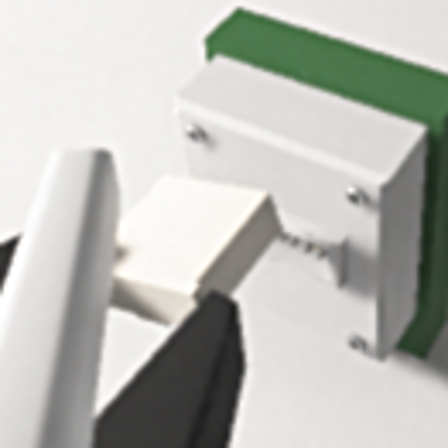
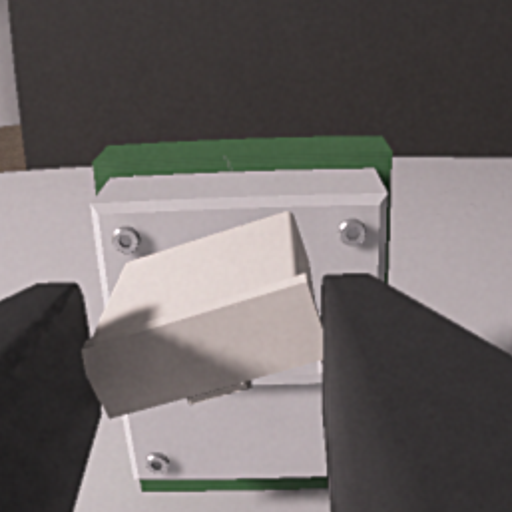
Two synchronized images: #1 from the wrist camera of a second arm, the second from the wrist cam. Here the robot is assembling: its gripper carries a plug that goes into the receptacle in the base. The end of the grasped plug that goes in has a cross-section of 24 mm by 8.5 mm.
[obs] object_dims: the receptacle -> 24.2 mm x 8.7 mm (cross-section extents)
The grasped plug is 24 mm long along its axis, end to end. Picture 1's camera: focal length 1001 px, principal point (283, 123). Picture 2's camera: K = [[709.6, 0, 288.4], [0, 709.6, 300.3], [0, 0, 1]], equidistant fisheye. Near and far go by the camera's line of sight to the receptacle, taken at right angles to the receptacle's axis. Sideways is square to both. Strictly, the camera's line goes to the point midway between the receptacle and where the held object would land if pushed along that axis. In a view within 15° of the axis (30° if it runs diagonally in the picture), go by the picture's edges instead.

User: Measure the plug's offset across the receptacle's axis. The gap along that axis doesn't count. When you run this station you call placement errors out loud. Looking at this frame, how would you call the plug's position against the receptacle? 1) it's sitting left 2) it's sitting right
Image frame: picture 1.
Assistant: 1
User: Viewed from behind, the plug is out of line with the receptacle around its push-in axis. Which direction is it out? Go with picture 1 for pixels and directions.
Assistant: Counterclockwise
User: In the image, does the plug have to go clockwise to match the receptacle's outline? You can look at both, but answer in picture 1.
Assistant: Yes.
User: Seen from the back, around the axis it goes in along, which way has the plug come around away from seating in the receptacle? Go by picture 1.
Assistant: Counterclockwise
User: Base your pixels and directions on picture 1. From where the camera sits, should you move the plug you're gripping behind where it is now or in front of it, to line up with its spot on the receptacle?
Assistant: Behind
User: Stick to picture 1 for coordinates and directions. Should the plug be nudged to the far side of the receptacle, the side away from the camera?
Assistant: Yes
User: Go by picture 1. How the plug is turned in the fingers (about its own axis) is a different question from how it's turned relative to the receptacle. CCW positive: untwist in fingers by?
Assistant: -16°
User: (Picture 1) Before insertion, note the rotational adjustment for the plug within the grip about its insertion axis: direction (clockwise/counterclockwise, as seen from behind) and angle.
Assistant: Clockwise, 16°
